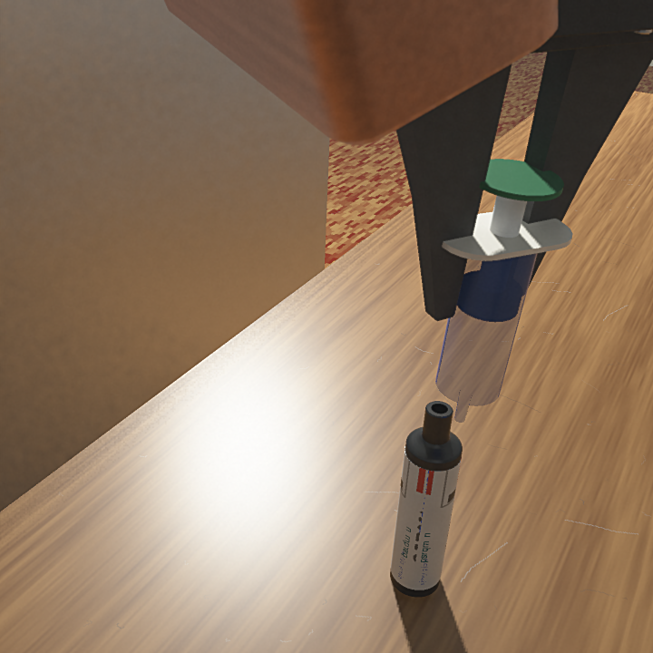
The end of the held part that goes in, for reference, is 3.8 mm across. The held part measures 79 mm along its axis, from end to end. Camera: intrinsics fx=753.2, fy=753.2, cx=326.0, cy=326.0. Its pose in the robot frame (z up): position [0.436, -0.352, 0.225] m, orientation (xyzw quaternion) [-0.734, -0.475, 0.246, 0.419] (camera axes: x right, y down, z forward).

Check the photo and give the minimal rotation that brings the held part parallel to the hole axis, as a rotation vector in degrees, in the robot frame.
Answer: [1, -3, 0]
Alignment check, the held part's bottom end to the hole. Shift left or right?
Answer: left
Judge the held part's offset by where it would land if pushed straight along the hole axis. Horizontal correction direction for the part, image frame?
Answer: left
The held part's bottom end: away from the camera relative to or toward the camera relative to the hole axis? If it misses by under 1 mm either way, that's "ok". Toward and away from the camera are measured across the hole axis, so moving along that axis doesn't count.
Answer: toward
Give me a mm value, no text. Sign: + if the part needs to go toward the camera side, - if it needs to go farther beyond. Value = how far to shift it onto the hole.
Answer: -6.5
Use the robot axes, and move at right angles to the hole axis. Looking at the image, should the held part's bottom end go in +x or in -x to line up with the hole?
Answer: -x
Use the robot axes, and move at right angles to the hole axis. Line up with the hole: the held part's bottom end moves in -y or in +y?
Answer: -y
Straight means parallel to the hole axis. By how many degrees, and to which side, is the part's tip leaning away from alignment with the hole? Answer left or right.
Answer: 3 degrees, left
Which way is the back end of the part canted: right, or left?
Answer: It's canted right.
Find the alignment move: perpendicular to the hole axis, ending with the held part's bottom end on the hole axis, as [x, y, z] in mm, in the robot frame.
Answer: [-9.2, -1.1, 0.0]
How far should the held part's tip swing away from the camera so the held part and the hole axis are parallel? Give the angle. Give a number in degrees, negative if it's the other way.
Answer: -1
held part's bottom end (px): [459, 419]
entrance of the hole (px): [439, 408]
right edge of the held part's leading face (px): [464, 420]
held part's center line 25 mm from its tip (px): [475, 353]
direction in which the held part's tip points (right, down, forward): [-0.08, 0.83, 0.55]
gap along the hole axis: 2.2 mm
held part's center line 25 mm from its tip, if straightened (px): [471, 351]
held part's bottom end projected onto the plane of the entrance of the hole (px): [458, 424]
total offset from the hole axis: 9.3 mm
